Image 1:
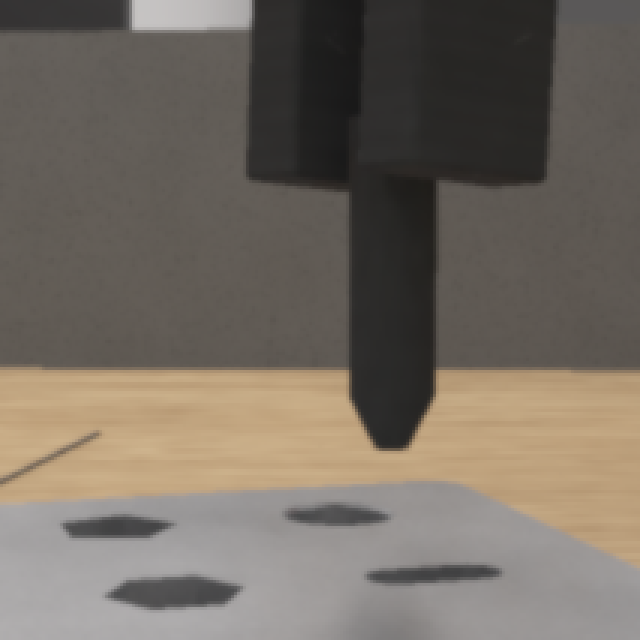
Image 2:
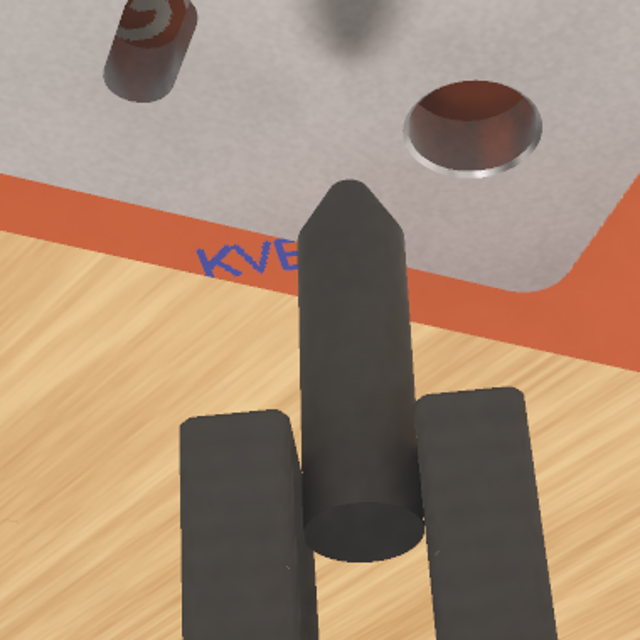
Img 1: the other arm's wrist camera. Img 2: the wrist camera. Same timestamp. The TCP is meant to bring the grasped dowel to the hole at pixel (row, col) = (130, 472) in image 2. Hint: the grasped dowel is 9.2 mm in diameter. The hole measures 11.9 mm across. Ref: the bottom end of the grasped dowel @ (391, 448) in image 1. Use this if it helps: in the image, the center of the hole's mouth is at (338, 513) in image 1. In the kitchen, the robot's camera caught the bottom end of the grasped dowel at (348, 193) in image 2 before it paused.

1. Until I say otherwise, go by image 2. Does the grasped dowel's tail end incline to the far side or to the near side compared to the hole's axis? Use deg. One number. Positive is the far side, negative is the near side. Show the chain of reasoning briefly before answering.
If it were straight, the grasped dowel would be seen about 48° from end-on
It's seen about 49° from end-on
Its tail end leans 49 - 48 = 1° to the far side, so its tip points to the near side
Answer: 1
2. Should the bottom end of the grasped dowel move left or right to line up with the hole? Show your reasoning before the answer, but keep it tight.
Tip at (348, 193), hole at (472, 130)
Gap along the axis ≈ 9.2 mm
Pushed straight in, it lands at (349, 117)
Its miss has a component of 122.9 px left
Scale that way ≈ 10.94 px/mm
Offset = 122.9 / 10.94 = 11.2 mm
Answer: Right
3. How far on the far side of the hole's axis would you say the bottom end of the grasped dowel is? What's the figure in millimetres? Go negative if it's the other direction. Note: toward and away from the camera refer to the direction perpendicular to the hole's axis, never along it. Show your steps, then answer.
Image 2: tip at (348, 193), hole at (472, 130)
Image 1: tip at (391, 448), hole at (338, 513)
Let g be the gap along the axis, d the offset away from image 2's camera, and s the offset to the right in image 2
s ≈ -11.2 mm
In image 2 it looks 4.8 mm out along the axis: 0.72 g + 0.69 d + 0.03 s = 4.8
In image 1 it looks 7.0 mm out along the axis: 0.98 g + 0.13 d + 0.15 s = 7.0
Solving: g = 9.1 mm, d = -2.1 mm
Answer: -2.1
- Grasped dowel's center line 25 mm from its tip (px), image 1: (392, 208)
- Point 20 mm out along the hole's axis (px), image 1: (340, 337)
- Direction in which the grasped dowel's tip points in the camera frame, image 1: [0.01, 0.97, 0.23]
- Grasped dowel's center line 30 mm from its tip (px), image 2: (362, 486)
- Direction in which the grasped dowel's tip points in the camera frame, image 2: [-0.05, -0.80, 0.60]
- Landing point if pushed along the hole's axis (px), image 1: (389, 532)
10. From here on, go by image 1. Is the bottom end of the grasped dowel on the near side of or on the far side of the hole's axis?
Near side
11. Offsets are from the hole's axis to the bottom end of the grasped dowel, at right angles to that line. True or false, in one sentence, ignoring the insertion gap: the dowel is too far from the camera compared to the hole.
False, it is not too far from the camera.
